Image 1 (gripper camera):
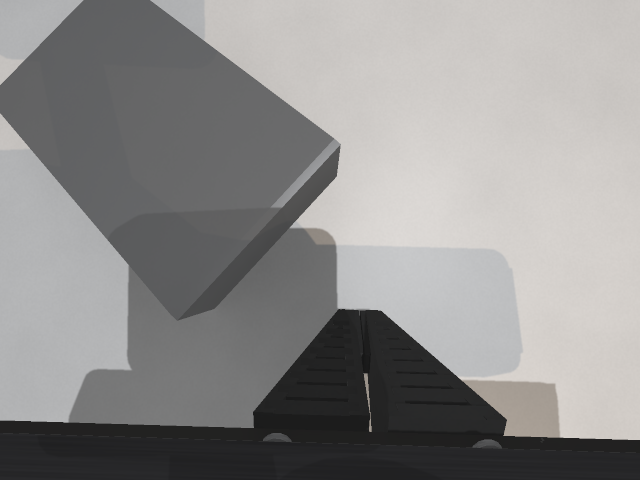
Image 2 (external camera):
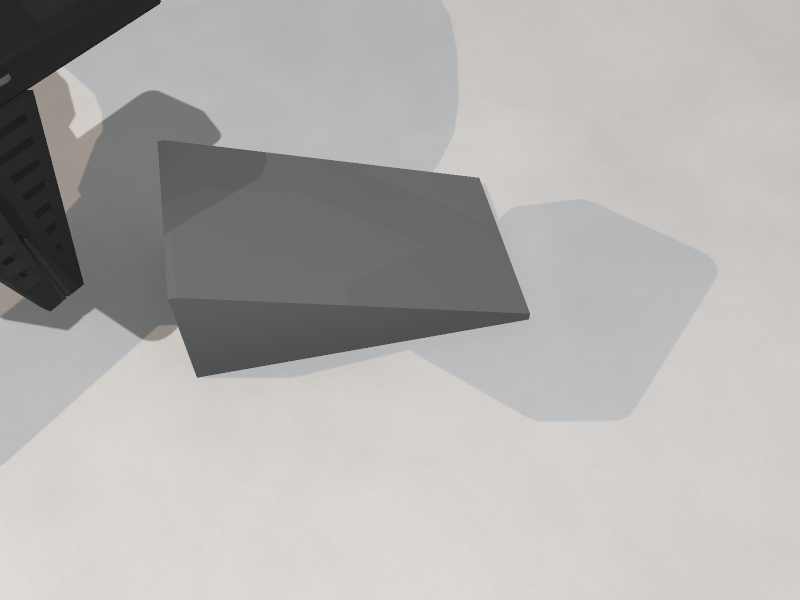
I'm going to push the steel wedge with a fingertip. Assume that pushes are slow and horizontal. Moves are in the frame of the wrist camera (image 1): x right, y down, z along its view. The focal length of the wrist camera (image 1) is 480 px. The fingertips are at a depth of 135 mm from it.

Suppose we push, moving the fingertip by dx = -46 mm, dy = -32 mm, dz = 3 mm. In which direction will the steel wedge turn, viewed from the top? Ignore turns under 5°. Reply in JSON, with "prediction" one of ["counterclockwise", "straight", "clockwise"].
{"prediction": "clockwise"}
